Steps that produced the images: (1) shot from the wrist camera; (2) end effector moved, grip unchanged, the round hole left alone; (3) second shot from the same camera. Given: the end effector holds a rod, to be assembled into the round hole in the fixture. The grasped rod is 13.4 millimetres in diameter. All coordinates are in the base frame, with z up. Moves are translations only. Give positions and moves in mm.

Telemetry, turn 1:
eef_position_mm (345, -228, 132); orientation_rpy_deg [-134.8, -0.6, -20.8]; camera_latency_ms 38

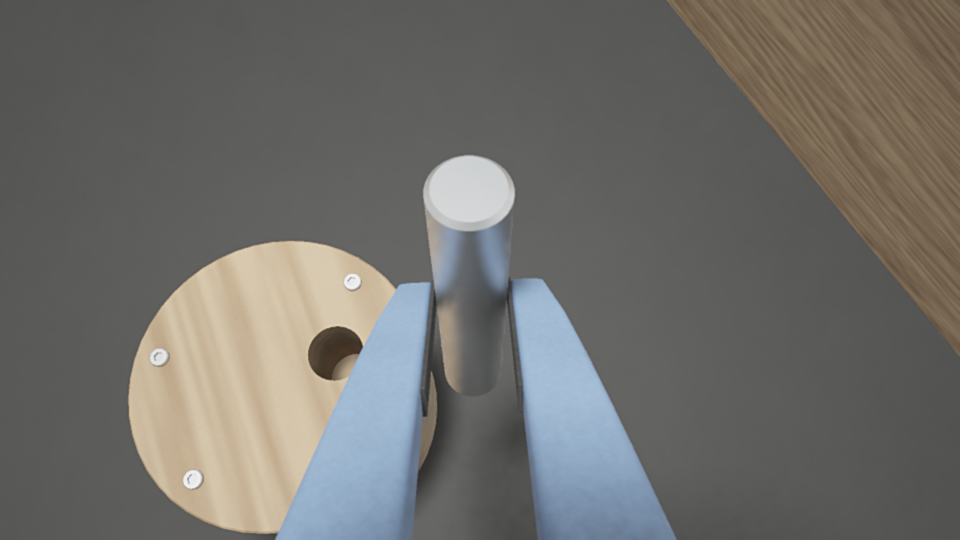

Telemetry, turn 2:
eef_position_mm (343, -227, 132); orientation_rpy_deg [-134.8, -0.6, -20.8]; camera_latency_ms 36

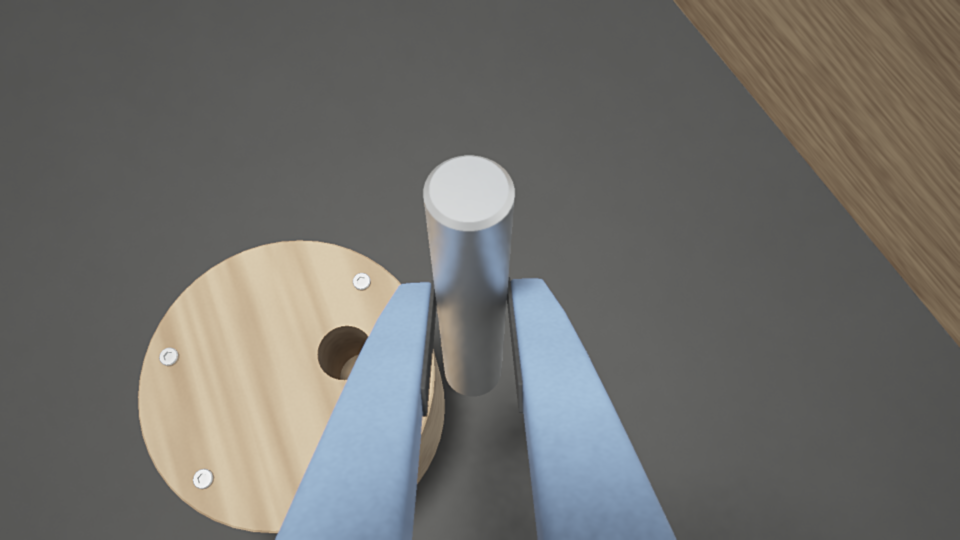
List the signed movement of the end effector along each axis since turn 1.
(-2, 1, 0)
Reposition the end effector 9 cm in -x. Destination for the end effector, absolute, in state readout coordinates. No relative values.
(253, -227, 132)
